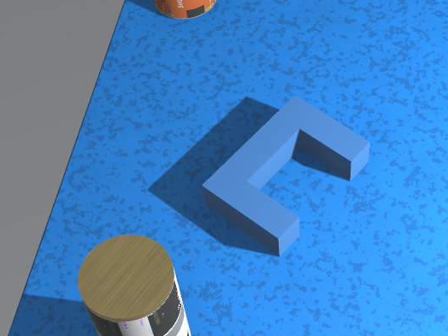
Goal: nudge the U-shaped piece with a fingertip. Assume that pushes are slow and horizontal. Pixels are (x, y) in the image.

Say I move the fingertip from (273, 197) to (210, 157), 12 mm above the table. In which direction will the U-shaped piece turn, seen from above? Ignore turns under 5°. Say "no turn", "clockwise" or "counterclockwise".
clockwise
